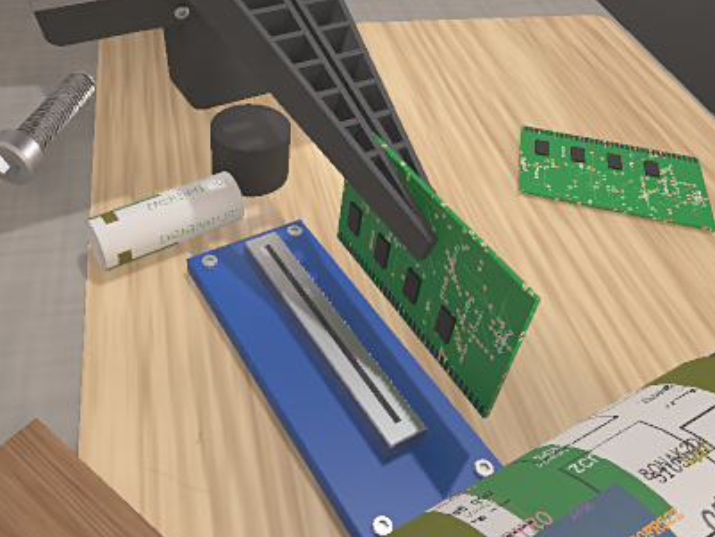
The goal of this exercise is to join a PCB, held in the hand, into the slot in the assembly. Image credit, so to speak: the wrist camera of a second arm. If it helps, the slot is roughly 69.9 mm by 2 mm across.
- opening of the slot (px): (325, 324)
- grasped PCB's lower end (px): (404, 317)
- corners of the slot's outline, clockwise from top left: (265, 248), (271, 246), (399, 417), (393, 420)
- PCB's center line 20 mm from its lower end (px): (416, 266)
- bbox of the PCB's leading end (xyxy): [339, 239, 484, 415]
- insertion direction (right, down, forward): [-0.05, 0.72, 0.69]
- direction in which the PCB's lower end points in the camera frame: [-0.05, 0.72, 0.69]
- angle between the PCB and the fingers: 75.0°
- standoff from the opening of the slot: 6.0 mm
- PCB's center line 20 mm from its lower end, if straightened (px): (416, 266)
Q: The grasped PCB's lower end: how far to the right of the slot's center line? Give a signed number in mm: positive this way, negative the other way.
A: 20.8
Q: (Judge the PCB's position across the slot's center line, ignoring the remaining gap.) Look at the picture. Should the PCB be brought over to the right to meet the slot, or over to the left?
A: left
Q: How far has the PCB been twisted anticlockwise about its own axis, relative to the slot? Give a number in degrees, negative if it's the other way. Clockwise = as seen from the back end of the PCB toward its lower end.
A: -1.4
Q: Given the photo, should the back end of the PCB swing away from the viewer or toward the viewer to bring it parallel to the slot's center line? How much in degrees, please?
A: 0.0°
